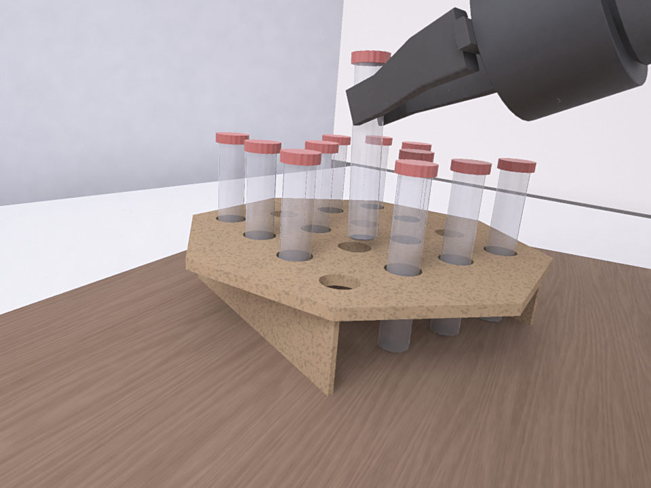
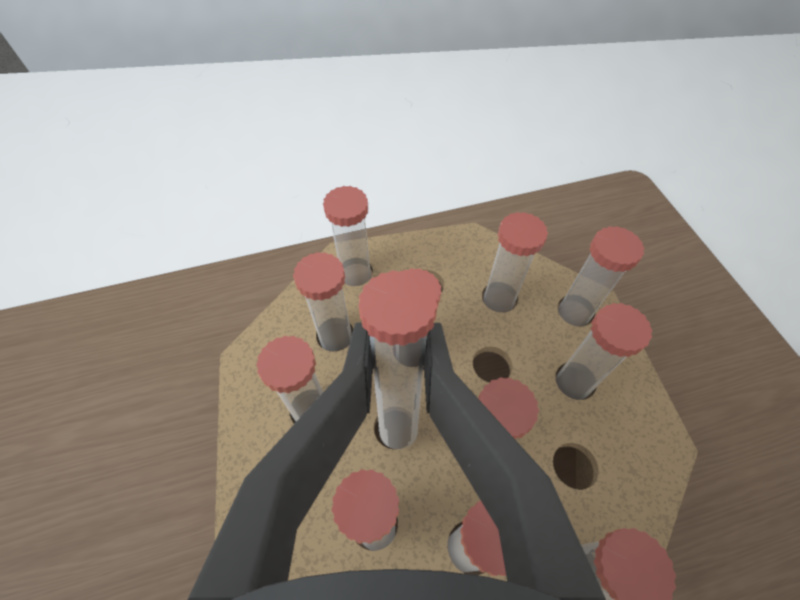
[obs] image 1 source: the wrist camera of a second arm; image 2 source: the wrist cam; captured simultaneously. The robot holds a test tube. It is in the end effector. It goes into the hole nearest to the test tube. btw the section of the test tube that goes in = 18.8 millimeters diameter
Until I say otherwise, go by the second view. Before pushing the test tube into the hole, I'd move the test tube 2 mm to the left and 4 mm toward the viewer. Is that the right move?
Not yet. That move goes the wrong way. Swing the test tube's back end 4 degrees toward the viewer, pivoting on its bottom. Move the test tube 2 mm to the left and 4 mm away from the viewer. Then slide it straight in.
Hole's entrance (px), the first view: (354, 246)
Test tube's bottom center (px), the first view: (362, 237)
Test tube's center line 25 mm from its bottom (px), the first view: (364, 199)
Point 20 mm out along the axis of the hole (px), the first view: (357, 217)
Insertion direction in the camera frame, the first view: [-0.07, 0.95, 0.29]
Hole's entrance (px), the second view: (395, 427)
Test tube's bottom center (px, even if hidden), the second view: (398, 431)
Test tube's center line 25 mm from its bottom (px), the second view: (398, 412)
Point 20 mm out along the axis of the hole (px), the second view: (394, 415)
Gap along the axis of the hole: 7 mm
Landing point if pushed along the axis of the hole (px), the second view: (398, 435)
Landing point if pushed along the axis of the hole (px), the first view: (361, 248)
